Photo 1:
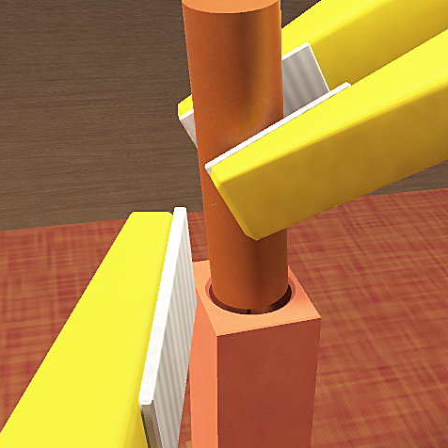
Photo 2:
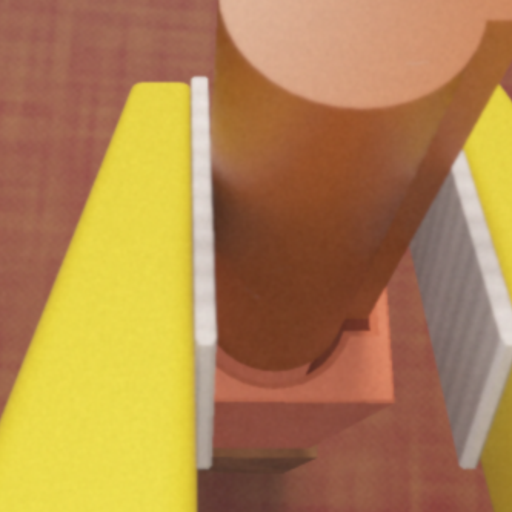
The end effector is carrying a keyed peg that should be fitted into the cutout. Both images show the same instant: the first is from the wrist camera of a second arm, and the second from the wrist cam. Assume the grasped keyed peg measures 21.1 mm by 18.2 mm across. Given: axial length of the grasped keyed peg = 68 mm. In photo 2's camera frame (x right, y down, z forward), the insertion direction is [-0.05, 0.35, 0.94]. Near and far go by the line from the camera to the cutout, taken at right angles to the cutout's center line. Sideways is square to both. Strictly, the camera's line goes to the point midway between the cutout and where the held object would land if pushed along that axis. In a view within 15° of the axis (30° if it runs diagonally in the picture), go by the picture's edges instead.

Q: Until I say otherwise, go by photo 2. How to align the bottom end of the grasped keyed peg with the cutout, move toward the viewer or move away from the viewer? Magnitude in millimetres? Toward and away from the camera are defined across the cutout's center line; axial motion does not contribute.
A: Toward, 0.1 mm
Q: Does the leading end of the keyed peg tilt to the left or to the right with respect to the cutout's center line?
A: Right
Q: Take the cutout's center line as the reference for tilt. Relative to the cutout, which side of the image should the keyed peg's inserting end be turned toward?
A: Left
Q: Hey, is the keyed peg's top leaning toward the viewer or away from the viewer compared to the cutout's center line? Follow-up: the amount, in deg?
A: Away, 3°
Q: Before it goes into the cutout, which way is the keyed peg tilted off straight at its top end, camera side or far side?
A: Far side
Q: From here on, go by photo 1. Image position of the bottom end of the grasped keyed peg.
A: x=250, y=284
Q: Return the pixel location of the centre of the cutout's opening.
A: x=250, y=288
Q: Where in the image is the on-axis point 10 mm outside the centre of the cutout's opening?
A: x=251, y=252
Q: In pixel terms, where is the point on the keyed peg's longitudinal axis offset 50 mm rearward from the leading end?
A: x=237, y=88
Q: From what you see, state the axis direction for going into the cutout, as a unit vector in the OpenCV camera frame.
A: [-0.05, 0.84, 0.54]
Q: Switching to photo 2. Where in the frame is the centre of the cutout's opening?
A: x=271, y=303
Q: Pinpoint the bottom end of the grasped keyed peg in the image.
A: x=272, y=301
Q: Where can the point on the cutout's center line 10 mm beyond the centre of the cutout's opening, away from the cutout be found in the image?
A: x=282, y=285
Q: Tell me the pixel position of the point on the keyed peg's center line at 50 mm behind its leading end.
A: x=320, y=115
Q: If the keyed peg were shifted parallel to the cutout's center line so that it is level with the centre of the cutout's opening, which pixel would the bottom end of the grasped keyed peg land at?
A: x=271, y=302
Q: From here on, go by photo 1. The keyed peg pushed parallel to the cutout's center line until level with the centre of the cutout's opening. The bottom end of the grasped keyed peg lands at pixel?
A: x=250, y=288
